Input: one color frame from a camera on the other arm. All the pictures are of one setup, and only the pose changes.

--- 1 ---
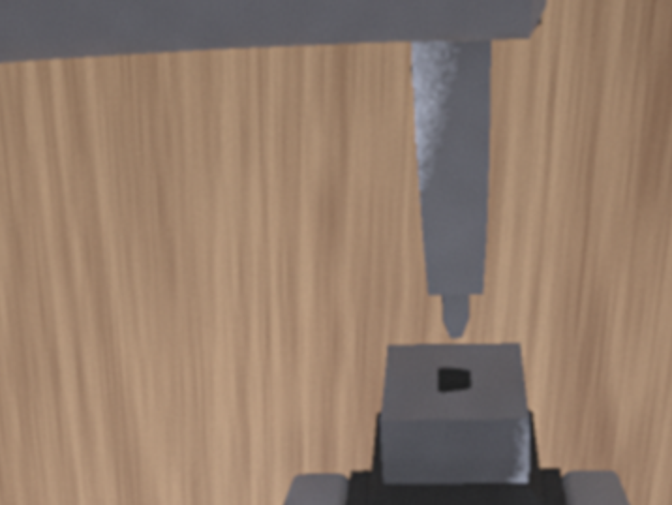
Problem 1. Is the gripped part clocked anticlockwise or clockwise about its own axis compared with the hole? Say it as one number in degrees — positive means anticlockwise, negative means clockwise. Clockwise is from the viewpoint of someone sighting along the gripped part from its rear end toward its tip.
0
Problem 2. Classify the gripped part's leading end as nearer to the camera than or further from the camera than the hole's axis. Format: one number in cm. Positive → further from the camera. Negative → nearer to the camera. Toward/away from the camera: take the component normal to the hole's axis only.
0.00

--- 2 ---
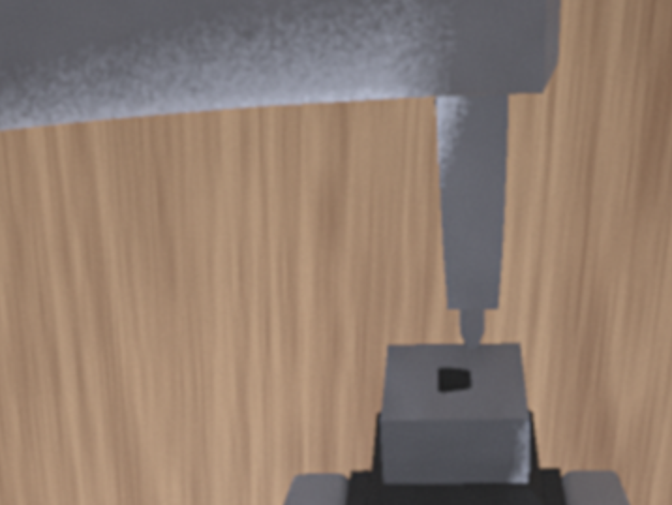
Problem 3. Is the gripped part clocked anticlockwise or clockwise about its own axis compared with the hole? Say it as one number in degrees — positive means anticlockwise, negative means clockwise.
0
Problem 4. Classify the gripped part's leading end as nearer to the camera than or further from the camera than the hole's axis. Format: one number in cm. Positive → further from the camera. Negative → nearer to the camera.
0.66

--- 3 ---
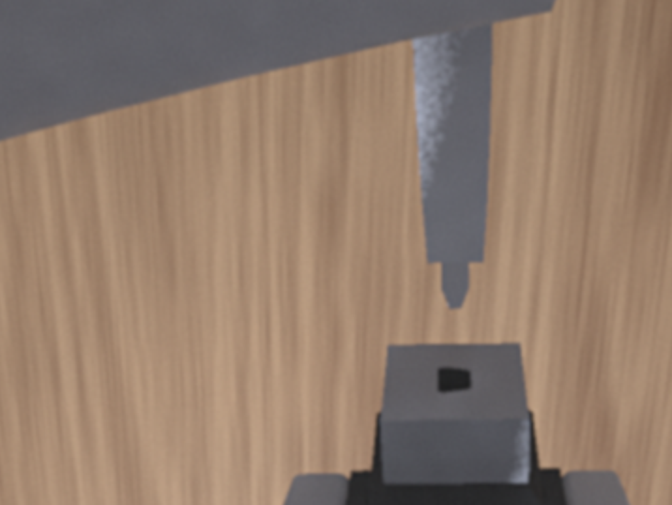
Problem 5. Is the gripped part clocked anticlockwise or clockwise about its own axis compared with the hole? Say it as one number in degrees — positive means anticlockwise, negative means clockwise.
0
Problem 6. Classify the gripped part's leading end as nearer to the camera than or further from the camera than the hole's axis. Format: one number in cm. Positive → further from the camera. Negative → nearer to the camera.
0.00

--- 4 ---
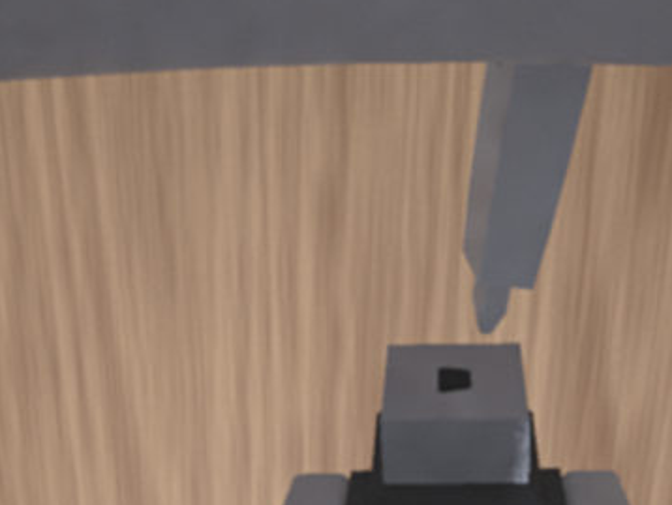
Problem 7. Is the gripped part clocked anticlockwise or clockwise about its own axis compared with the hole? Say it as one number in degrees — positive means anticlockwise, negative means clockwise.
9
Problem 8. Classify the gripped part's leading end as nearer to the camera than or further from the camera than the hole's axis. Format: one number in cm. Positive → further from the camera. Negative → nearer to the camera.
-0.23

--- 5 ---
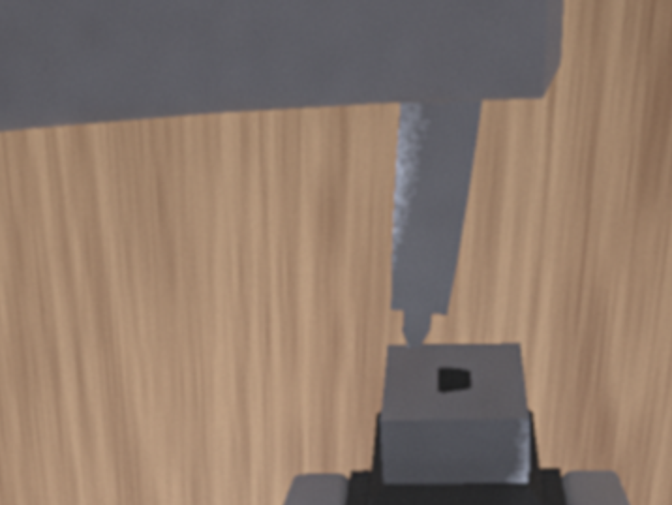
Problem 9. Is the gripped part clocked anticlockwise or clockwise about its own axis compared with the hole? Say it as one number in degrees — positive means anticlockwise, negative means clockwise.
0
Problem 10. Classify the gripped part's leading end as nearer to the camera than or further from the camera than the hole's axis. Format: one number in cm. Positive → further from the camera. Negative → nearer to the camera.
-0.18

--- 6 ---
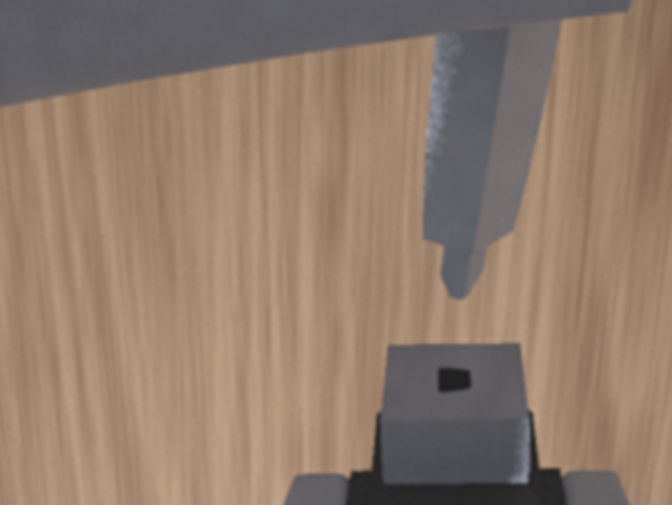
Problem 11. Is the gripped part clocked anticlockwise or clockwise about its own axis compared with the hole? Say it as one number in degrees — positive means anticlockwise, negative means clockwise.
-28
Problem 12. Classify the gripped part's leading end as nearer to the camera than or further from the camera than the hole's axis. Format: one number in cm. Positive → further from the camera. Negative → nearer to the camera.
-0.17

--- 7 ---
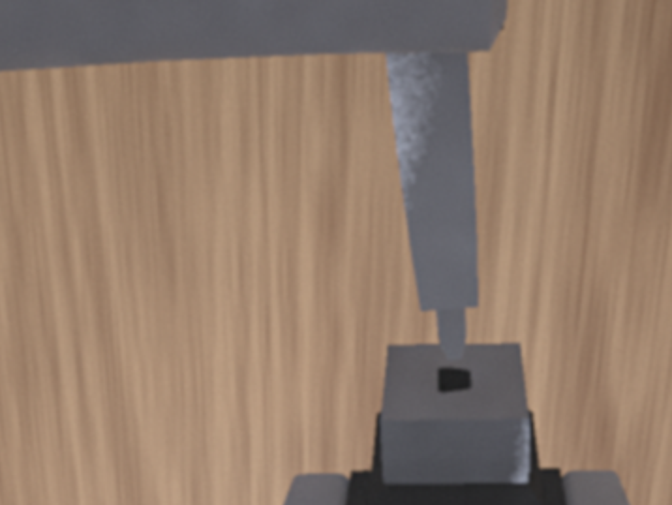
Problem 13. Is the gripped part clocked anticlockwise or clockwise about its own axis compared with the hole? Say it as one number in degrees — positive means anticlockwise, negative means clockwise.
0
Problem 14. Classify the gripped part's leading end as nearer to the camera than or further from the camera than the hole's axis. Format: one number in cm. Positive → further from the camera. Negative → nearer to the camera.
-0.55

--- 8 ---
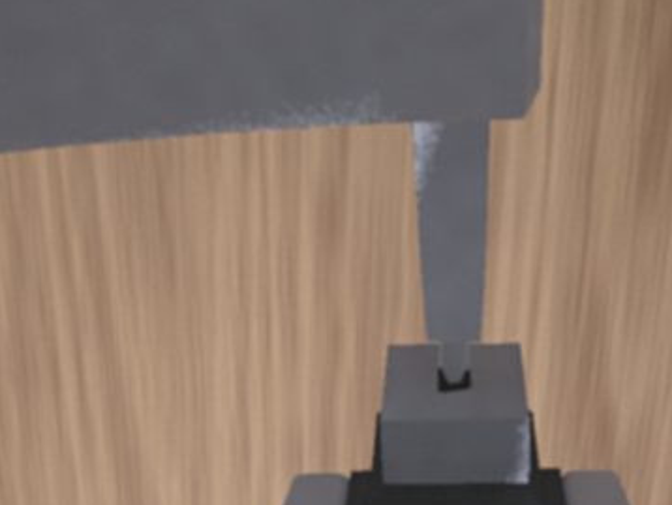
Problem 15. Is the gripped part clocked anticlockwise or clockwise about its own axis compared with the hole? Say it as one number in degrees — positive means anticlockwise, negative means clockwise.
0
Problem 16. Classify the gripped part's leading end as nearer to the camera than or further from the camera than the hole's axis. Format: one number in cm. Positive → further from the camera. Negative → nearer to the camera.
0.00
